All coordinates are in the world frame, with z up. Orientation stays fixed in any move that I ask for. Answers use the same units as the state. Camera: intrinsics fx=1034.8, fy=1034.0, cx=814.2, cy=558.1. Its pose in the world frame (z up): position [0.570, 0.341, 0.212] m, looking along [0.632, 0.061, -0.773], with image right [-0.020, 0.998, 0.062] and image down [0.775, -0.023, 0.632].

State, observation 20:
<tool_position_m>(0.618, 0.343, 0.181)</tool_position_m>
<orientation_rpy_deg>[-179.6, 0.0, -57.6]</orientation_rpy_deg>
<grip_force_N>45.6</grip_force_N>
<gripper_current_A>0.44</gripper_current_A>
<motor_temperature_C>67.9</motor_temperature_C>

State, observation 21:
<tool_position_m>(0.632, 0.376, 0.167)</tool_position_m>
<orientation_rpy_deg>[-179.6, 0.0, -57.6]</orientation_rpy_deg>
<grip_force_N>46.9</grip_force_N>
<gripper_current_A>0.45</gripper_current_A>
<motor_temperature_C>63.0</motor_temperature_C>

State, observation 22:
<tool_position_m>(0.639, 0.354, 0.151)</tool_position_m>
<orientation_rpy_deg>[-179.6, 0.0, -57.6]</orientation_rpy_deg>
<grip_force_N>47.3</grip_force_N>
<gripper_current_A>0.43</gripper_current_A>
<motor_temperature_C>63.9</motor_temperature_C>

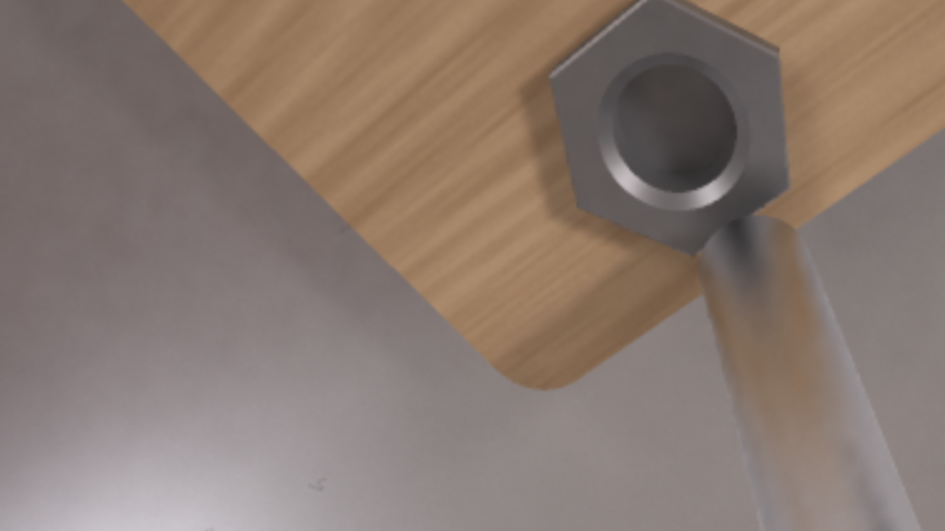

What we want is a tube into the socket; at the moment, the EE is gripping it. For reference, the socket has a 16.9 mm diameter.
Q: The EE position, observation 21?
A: (0.632, 0.376, 0.167)
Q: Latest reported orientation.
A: [-179.6, 0.0, -57.6]
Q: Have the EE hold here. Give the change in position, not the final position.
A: (0.000, 0.000, 0.000)
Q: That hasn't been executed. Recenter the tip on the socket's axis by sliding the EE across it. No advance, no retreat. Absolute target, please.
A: (0.623, 0.344, 0.151)
